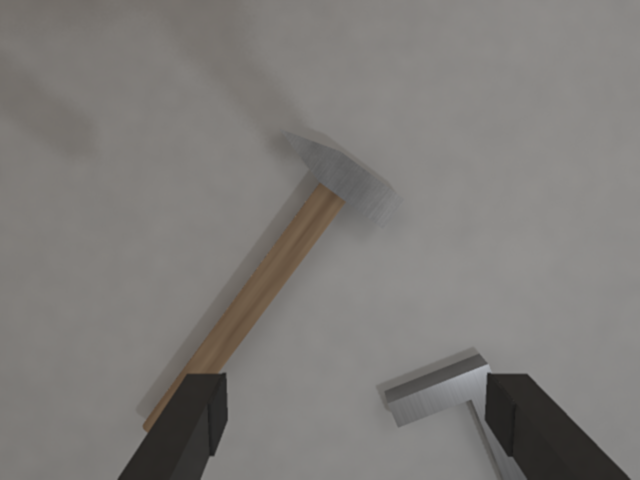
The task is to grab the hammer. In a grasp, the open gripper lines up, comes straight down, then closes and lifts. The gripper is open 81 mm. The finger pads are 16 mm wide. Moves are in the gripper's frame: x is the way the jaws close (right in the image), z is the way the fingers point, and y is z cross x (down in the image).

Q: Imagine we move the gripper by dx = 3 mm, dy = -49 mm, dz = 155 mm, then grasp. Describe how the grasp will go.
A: It's held firmly, and lifts cleanly.

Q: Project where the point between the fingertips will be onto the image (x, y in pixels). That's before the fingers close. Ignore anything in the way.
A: (345, 203)

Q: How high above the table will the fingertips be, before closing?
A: 13 mm
